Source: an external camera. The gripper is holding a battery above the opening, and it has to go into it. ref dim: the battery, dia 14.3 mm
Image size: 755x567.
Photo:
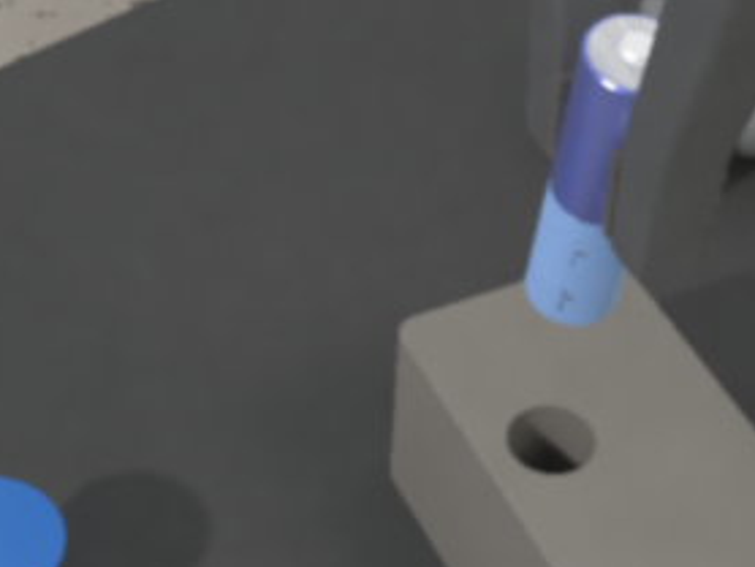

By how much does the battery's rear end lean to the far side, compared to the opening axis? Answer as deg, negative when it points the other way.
-7

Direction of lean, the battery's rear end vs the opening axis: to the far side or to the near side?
near side

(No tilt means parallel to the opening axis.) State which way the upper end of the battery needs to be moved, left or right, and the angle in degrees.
Left, 4 degrees

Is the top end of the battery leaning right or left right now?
Right

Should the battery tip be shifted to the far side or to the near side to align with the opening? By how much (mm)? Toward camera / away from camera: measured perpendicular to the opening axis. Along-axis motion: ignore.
5.5 mm to the far side

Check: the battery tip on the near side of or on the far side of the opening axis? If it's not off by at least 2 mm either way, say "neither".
near side

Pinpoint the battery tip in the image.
(571, 288)

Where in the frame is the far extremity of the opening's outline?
(556, 406)

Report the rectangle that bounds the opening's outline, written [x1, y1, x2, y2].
[506, 405, 595, 474]

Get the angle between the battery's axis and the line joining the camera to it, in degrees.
39

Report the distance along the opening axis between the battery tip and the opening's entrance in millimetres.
42.0 mm

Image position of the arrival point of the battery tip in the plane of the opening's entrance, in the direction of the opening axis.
(542, 462)
